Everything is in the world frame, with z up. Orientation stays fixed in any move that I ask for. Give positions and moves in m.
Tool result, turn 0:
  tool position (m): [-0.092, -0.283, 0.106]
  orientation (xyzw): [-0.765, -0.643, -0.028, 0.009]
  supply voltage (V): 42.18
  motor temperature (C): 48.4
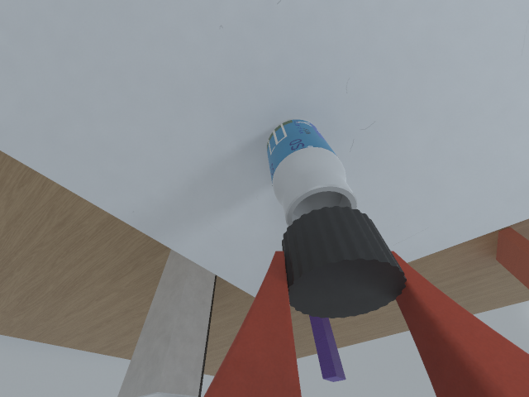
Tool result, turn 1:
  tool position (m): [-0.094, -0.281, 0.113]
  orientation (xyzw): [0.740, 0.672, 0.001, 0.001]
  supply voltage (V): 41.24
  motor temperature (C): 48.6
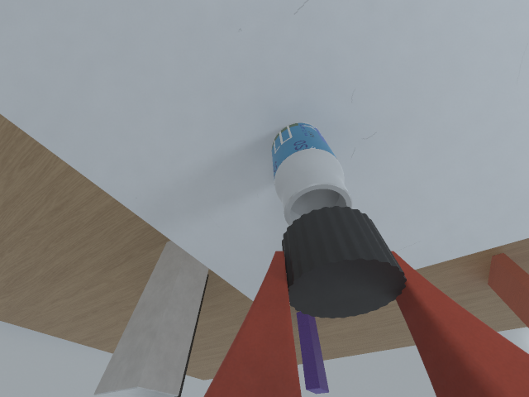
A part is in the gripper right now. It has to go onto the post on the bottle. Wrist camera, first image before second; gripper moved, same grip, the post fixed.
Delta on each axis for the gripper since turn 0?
[-0.002, 0.002, 0.007]
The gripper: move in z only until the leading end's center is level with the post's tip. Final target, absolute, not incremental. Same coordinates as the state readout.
[-0.094, -0.281, 0.089]
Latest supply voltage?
41.24 V
